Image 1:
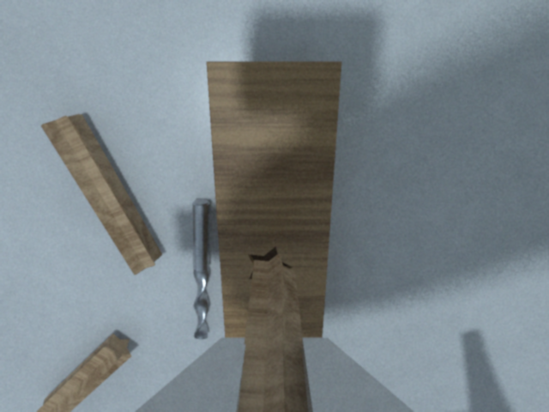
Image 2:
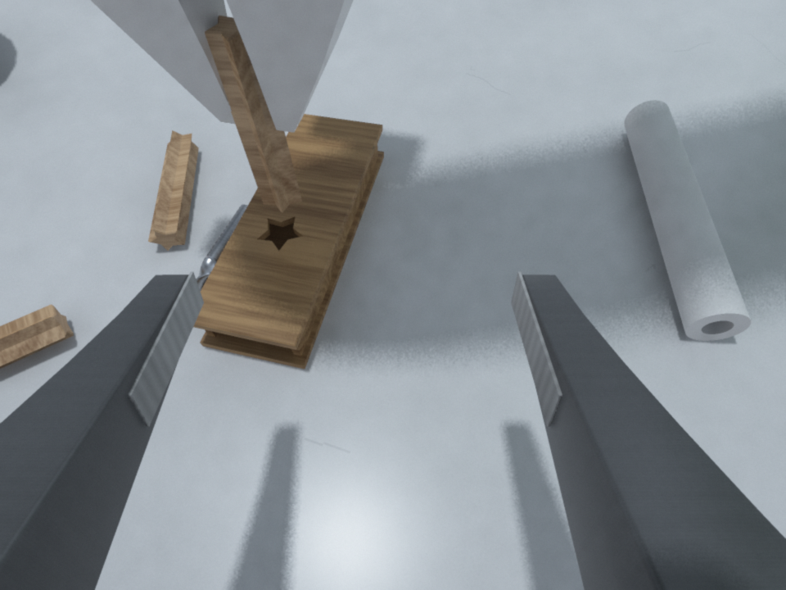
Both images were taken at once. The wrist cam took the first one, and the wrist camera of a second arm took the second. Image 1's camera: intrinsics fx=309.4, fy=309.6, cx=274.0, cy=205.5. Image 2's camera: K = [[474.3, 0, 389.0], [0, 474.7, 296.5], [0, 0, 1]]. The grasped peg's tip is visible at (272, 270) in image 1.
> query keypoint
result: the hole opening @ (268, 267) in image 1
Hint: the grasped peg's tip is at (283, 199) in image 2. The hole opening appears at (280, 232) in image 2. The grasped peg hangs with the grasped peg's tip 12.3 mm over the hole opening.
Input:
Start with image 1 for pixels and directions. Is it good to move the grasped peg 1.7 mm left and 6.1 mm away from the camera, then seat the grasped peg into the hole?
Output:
Yes. It's already straight, so go ahead.

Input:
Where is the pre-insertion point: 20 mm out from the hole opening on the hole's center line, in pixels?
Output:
(266, 300)

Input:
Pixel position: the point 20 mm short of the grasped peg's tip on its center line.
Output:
(272, 309)

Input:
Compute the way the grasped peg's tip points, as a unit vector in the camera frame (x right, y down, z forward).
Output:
[0.00, -0.34, 0.94]

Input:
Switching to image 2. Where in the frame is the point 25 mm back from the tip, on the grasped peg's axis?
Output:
(267, 145)

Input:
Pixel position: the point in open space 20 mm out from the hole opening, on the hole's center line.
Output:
(267, 195)

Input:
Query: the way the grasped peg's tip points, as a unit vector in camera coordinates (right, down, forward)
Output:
[0.03, 0.54, 0.84]

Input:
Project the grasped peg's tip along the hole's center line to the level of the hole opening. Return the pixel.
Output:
(290, 221)

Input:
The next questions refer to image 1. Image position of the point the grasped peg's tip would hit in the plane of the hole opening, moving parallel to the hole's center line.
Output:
(272, 253)
